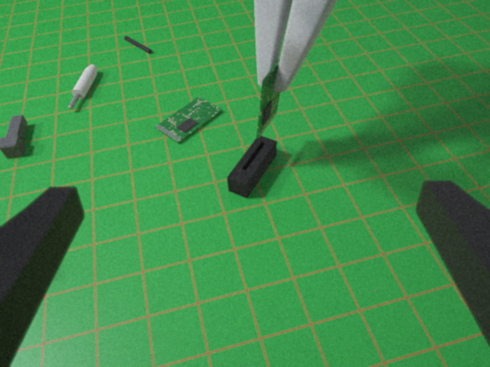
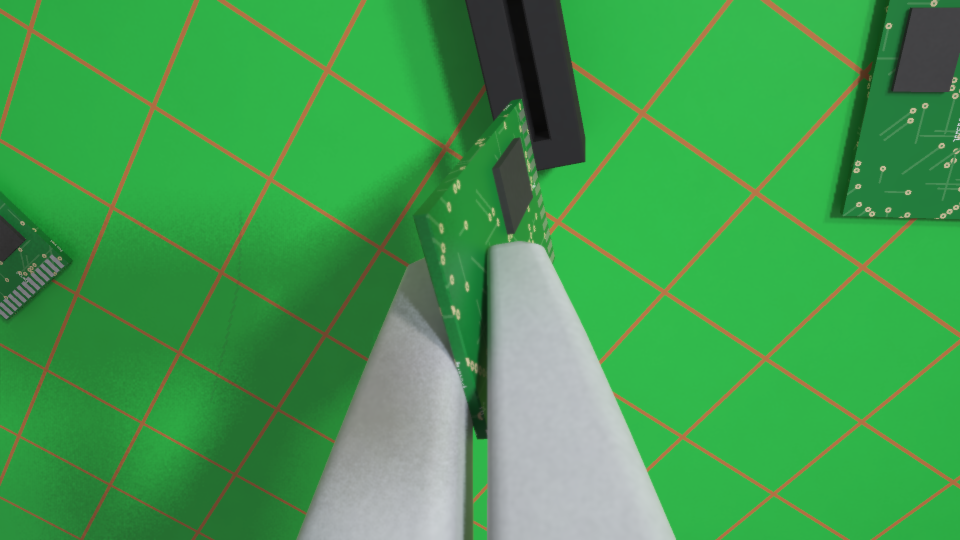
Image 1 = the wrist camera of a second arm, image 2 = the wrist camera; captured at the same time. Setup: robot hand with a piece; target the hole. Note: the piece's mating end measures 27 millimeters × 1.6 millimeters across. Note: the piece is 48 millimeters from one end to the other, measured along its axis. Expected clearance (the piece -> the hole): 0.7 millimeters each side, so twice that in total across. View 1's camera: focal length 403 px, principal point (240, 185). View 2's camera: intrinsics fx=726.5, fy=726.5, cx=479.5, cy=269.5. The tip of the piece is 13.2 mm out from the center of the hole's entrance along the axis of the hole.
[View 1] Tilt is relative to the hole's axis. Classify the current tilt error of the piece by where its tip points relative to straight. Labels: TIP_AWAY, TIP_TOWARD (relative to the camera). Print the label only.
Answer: TIP_AWAY
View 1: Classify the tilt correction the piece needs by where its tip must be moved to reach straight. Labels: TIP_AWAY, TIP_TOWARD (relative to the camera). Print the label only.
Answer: TIP_TOWARD
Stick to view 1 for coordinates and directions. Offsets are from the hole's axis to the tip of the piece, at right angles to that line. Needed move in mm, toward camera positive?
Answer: 14.6 mm
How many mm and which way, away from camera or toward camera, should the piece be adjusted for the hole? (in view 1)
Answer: 14.6 mm toward the camera.
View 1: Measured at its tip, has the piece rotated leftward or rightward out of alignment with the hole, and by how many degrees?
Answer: Leftward, 5°
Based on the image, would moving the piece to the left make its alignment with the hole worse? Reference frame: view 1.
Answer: No
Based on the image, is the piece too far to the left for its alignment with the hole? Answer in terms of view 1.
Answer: No
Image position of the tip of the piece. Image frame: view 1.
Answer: (266, 125)
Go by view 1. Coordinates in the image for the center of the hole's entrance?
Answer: (254, 155)
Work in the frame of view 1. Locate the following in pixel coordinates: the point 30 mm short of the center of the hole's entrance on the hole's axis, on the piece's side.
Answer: (253, 121)
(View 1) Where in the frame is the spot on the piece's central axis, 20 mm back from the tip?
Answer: (269, 103)
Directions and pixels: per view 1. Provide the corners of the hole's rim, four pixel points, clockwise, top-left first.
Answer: (261, 141), (265, 142), (245, 170), (241, 168)
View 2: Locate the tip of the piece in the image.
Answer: (534, 182)
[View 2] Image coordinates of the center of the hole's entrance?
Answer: (524, 59)
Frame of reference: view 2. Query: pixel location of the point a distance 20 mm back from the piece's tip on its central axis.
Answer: (508, 230)
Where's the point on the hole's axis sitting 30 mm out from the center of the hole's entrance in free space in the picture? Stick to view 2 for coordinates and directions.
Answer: (506, 103)
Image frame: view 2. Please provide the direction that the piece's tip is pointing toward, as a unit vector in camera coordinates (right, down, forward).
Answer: [0.24, -0.44, 0.87]
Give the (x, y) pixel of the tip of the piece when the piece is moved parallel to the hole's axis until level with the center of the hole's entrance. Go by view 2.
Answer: (539, 156)
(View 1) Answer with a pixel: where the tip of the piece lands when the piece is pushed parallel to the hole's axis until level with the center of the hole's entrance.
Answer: (266, 139)
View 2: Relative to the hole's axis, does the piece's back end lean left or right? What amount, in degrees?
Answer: 6° left
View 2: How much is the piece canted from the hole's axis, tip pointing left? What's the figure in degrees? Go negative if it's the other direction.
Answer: -6
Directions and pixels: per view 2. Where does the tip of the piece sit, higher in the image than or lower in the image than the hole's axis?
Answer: Lower
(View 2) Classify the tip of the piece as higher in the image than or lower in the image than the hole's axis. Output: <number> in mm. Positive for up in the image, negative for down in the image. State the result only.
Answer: -16.6
